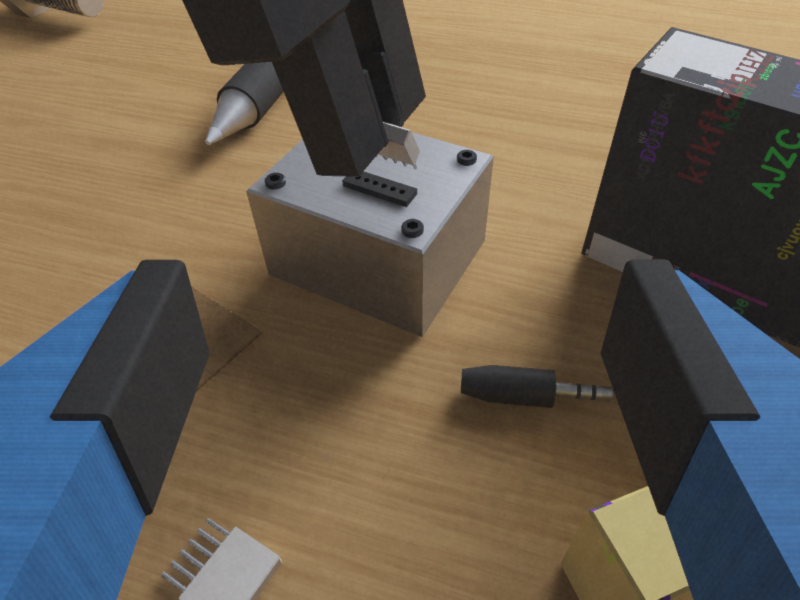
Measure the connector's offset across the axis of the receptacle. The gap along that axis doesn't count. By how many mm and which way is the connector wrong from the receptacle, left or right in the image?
3.1 mm right

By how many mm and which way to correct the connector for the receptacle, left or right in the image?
3.1 mm left

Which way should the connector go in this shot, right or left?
It should go left.

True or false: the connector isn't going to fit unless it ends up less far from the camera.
False

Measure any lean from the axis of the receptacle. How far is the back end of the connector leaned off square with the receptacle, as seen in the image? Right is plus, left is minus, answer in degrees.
-12°

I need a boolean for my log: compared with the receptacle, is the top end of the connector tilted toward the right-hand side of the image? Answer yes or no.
no

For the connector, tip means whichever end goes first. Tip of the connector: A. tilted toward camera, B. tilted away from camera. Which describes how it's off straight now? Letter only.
B

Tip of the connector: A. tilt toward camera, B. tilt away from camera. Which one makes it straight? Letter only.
A

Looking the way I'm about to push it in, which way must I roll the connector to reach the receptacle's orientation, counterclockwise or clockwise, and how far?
Clockwise, 3°.

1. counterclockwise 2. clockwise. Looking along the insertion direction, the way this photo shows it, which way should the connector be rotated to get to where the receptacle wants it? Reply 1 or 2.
2
